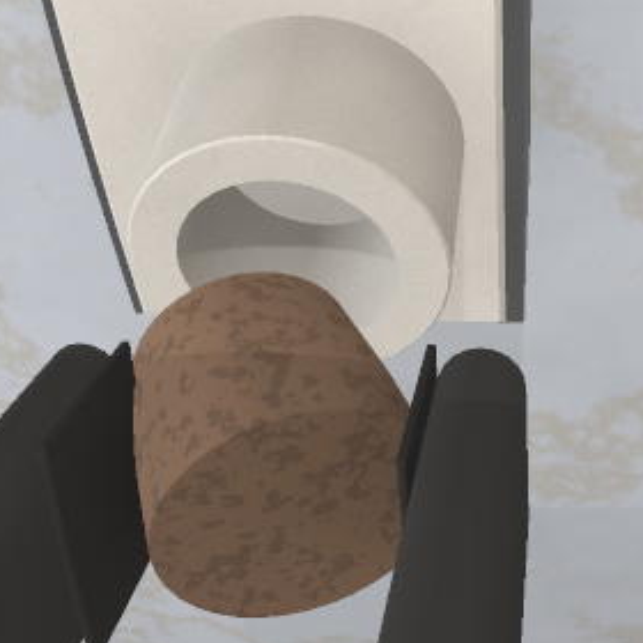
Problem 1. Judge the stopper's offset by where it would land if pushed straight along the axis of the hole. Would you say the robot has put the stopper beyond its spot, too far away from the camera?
No

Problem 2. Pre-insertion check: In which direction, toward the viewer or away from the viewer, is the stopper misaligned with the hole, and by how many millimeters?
Toward the viewer, 6.8 mm

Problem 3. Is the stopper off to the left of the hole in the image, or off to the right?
It's off to the left.

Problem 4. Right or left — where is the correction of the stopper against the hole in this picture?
Right

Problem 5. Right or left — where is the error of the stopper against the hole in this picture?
Left

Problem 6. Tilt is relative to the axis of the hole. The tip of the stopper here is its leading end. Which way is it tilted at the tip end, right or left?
left

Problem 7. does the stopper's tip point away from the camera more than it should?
yes

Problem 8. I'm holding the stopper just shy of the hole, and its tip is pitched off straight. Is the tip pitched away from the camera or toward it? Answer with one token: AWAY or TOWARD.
AWAY

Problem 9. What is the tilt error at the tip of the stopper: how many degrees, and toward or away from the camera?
12° away from the camera
